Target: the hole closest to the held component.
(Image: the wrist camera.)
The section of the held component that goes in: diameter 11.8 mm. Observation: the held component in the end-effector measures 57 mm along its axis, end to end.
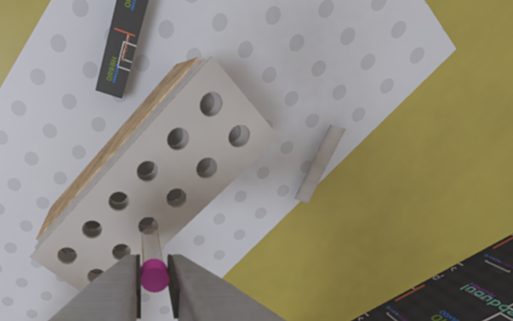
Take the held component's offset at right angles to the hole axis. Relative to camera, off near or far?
Far
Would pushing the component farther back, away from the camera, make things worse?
Yes
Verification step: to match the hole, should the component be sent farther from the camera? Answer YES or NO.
NO
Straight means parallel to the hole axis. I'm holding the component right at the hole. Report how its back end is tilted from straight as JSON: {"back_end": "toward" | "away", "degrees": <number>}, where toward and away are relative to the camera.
{"back_end": "toward", "degrees": 4.9}
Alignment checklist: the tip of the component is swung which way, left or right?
right
